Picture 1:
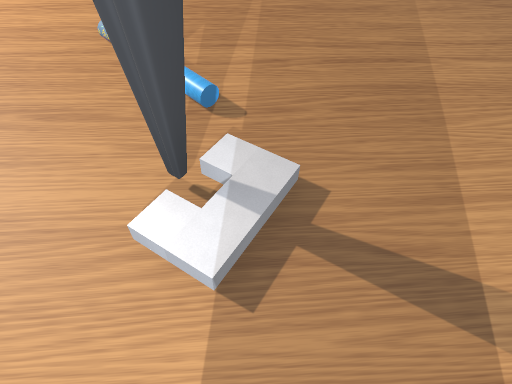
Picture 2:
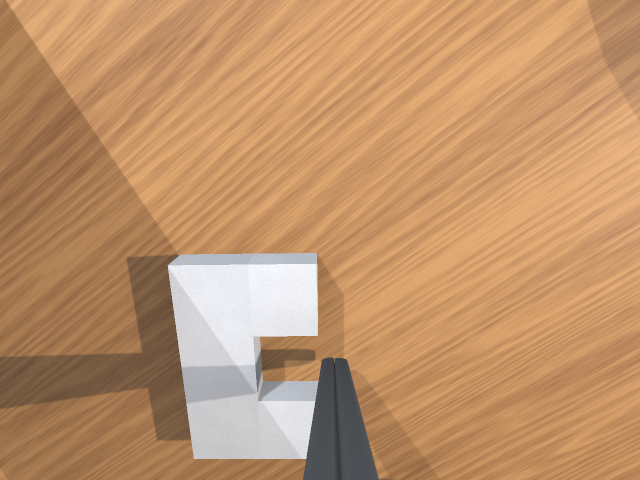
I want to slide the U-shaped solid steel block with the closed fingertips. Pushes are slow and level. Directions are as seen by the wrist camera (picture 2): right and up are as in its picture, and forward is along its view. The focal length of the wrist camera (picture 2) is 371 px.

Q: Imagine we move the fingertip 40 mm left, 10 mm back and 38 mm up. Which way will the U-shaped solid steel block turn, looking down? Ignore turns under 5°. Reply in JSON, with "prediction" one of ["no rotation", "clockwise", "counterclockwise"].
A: {"prediction": "counterclockwise"}
